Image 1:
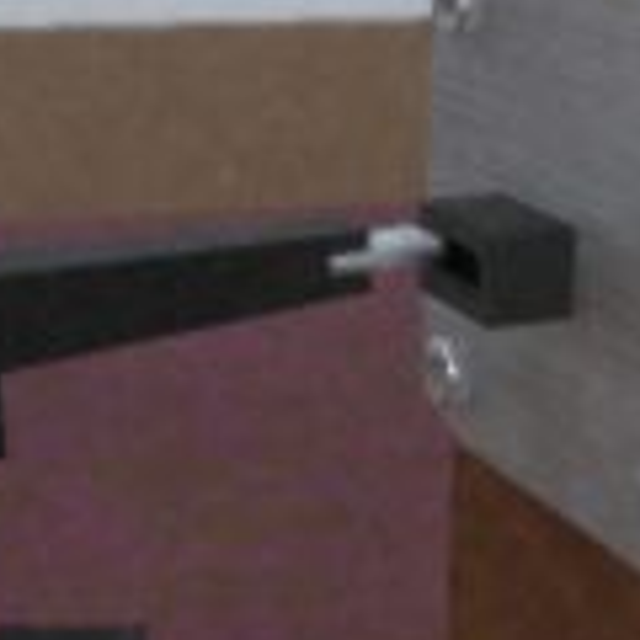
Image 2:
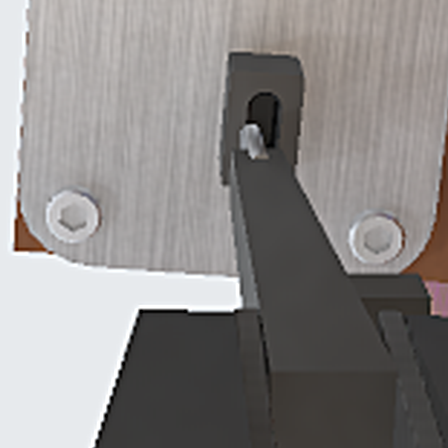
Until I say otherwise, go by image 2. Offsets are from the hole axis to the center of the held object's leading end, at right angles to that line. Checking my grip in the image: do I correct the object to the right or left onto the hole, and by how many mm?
Right, 1 mm
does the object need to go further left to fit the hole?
no
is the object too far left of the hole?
yes
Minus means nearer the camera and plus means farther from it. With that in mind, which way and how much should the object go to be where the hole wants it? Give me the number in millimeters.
-1 mm
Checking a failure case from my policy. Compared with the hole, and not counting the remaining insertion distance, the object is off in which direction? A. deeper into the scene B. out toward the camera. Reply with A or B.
A
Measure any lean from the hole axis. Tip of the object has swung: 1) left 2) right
1
